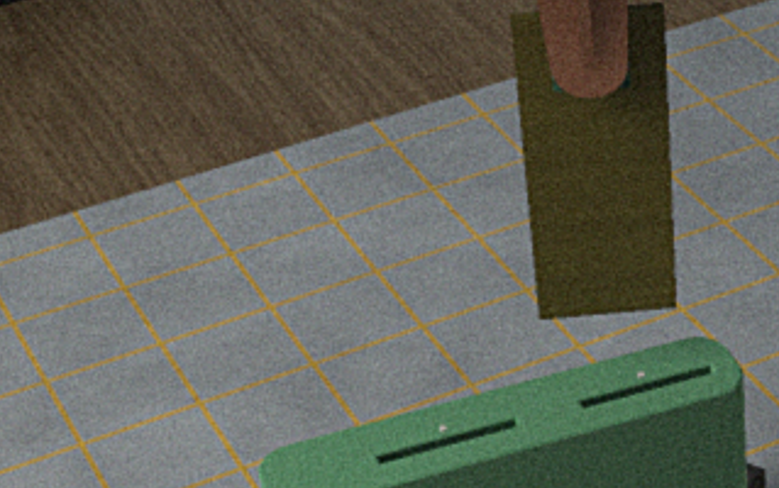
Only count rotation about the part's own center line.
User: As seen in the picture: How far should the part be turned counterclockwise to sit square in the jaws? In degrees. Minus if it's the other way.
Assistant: -4

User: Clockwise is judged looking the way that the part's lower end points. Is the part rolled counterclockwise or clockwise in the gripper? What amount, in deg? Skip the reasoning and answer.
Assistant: counterclockwise, 4°

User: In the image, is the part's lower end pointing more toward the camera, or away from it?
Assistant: away

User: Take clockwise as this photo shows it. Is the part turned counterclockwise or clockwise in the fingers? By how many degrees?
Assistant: counterclockwise, 4°
